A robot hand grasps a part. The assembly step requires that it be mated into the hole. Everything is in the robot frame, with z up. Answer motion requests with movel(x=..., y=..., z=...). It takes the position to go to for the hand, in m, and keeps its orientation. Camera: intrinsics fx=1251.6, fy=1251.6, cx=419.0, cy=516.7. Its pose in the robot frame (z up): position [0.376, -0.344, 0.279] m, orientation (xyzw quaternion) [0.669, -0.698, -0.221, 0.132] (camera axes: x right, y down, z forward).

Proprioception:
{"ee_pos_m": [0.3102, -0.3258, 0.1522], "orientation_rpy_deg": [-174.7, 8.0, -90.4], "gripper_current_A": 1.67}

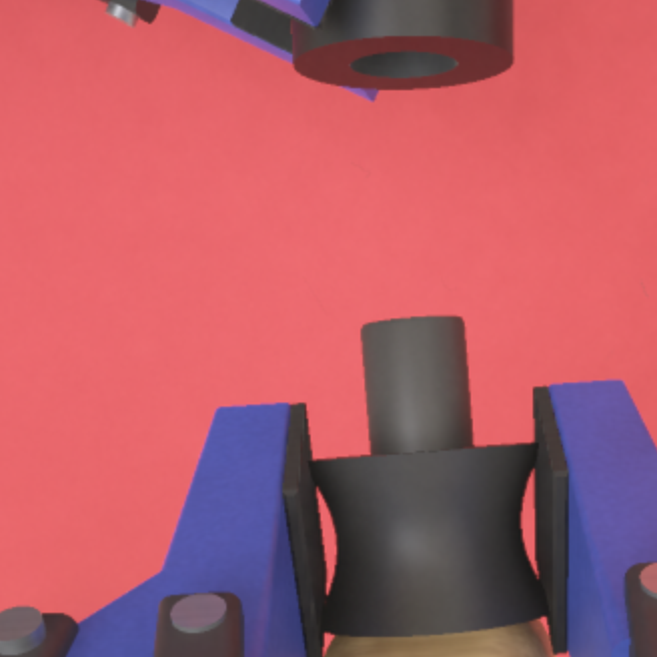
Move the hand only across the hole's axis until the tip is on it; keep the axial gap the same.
movel(x=0.3086, y=-0.3250, z=0.1483)
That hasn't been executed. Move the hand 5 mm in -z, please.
movel(x=0.3102, y=-0.3258, z=0.1472)
